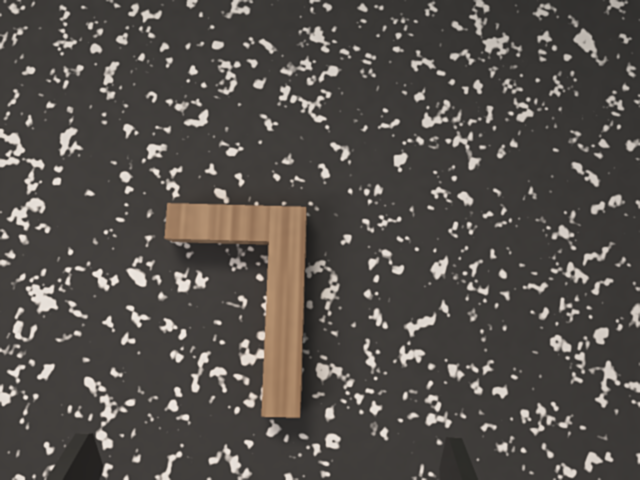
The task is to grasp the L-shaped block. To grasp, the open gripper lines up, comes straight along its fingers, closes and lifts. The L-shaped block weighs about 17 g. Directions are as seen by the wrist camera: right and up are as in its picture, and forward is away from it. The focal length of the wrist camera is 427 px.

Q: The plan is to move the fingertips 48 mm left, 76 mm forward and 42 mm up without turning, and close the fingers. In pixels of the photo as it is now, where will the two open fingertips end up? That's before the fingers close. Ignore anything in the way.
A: [79, 275] and [290, 278]

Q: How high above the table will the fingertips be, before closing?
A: 11 mm

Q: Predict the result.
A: A finger hits the L-shaped block on the way in.
